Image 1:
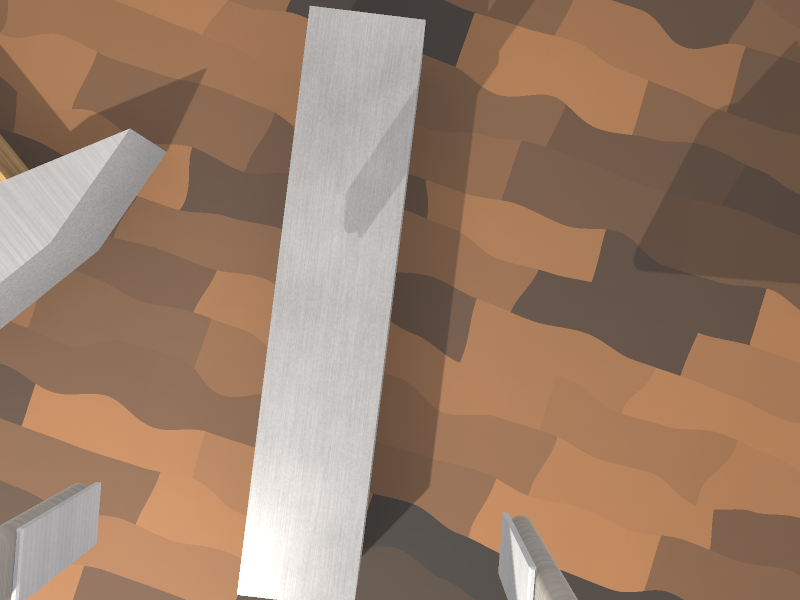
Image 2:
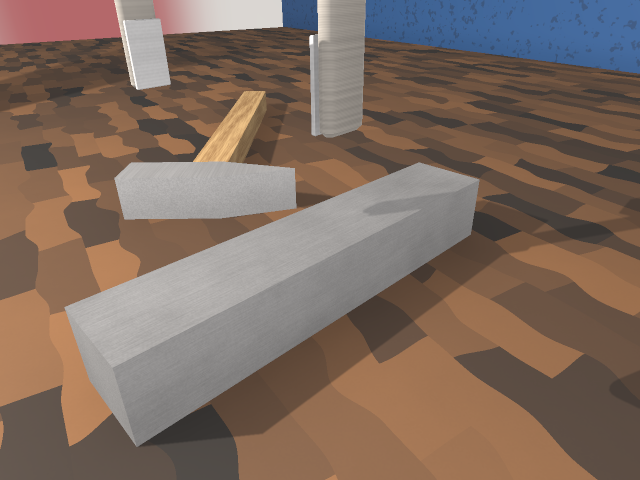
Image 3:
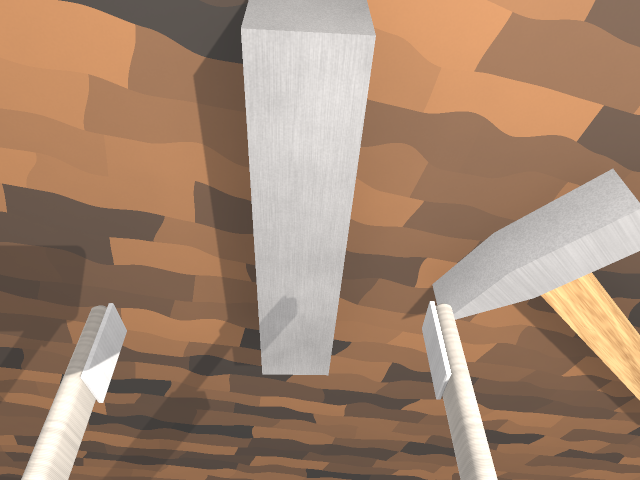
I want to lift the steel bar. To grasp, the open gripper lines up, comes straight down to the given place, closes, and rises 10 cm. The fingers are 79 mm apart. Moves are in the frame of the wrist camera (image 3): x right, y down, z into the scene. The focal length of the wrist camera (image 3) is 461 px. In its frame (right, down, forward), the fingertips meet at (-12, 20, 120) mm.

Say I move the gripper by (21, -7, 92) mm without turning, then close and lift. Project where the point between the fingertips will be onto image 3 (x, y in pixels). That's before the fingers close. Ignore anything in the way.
(338, 268)

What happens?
It swings in the fingers, since they grip too far from its center of mass.
